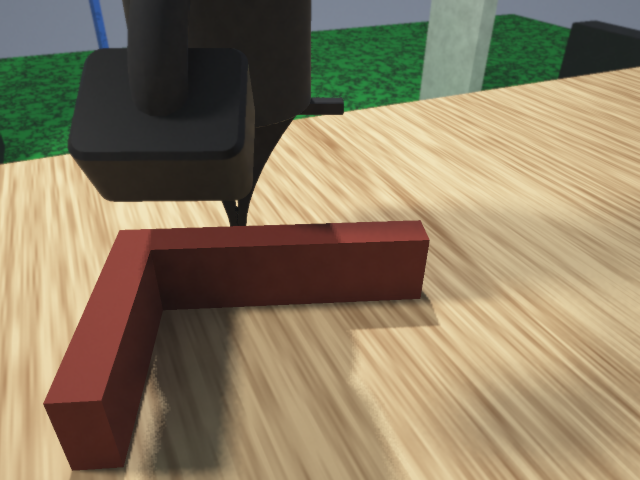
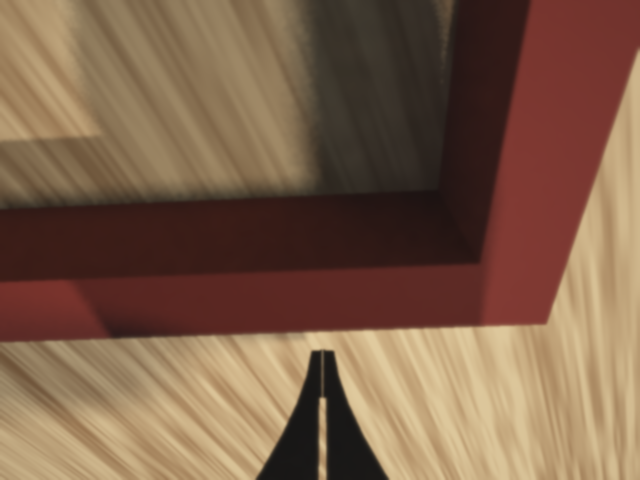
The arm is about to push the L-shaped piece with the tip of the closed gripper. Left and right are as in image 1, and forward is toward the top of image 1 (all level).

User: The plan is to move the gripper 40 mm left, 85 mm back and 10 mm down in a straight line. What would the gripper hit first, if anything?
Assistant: The L-shaped piece
